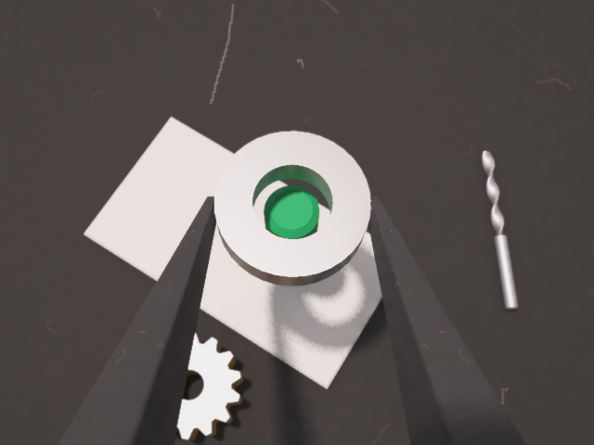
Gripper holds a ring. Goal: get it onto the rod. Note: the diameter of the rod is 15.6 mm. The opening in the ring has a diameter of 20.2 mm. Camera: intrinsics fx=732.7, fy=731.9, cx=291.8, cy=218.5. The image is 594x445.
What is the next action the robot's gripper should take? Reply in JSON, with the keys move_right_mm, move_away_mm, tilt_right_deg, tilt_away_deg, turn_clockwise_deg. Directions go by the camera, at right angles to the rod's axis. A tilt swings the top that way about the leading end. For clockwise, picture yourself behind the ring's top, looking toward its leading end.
{"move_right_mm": 0.0, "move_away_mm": 4.2, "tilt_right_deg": -2, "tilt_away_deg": -3, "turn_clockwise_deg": 0}
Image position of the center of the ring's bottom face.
[291, 213]
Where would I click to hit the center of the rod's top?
[291, 209]
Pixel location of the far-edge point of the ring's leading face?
[291, 146]
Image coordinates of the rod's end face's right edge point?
[312, 209]
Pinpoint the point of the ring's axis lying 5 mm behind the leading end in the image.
[292, 206]
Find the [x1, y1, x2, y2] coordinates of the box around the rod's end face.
[270, 189, 312, 229]
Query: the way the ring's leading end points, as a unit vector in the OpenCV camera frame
[-0.03, 0.35, 0.94]
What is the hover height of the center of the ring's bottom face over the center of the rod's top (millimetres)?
8
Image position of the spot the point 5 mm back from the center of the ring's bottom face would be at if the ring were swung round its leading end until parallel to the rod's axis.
[291, 207]
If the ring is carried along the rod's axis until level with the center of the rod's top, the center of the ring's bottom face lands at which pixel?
[291, 223]
